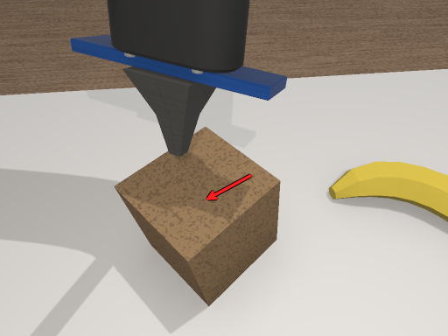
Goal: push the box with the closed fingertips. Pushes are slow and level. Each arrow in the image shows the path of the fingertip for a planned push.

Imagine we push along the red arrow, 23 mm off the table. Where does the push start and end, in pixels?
From (250, 175) to (208, 198)

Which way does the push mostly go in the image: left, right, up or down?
left

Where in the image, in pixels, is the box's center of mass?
(207, 217)

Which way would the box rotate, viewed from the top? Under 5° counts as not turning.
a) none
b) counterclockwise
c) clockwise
b
